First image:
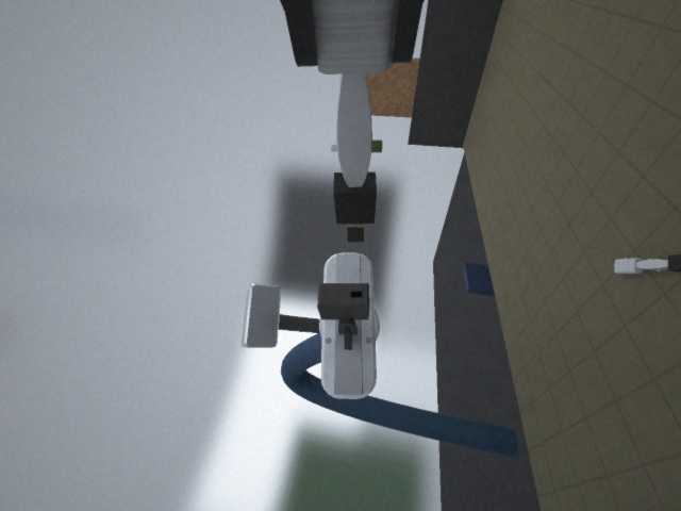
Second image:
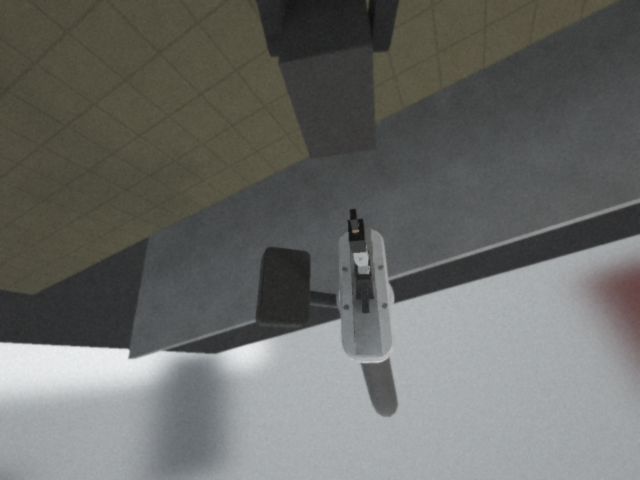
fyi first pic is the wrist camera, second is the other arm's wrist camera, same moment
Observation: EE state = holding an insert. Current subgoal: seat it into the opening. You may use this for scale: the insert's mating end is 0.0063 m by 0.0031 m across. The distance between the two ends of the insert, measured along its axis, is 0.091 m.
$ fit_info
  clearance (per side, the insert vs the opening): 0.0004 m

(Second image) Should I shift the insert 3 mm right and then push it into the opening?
Yes. It's already straight, so go ahead.
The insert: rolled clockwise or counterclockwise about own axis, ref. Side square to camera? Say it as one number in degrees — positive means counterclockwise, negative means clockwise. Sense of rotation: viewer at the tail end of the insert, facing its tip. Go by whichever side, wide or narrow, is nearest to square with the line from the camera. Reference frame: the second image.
6
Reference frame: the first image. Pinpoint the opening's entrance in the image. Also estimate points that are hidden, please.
(356, 294)
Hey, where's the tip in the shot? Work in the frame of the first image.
(355, 239)
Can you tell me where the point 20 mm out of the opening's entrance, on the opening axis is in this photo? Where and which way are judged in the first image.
(356, 280)
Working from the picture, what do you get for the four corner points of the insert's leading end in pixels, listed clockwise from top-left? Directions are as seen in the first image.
(347, 236), (363, 235), (363, 242), (347, 242)
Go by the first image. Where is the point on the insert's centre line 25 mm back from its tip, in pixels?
(355, 197)
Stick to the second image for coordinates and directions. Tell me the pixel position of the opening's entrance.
(339, 94)
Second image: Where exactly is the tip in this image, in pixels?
(353, 214)
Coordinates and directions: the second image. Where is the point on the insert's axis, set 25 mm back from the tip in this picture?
(357, 237)
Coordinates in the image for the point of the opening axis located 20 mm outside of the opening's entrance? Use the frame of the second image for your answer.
(347, 146)
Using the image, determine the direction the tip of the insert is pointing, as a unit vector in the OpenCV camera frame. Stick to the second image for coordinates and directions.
[-0.19, -0.45, -0.87]
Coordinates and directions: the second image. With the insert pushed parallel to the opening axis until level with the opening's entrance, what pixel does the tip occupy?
(330, 96)
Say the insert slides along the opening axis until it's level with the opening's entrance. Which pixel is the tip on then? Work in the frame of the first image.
(356, 298)
